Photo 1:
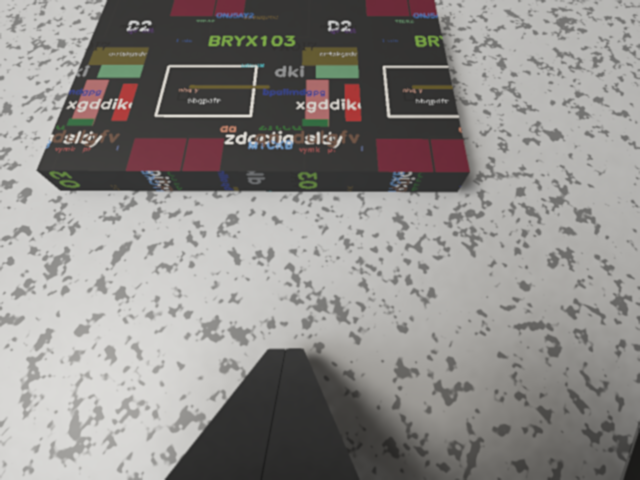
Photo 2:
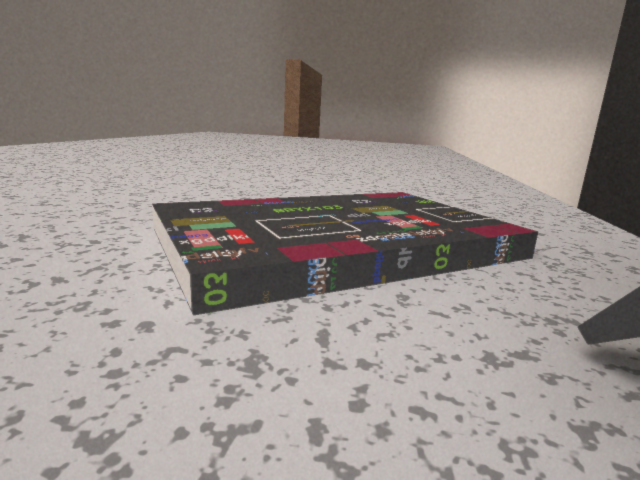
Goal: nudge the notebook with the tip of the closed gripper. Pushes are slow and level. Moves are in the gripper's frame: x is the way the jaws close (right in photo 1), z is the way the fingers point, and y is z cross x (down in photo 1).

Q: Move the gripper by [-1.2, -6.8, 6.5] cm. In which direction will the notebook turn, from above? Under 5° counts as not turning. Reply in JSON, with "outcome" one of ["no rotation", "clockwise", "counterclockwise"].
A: {"outcome": "no rotation"}

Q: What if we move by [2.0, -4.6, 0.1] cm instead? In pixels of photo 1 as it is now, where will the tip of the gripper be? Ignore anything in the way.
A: [360, 194]
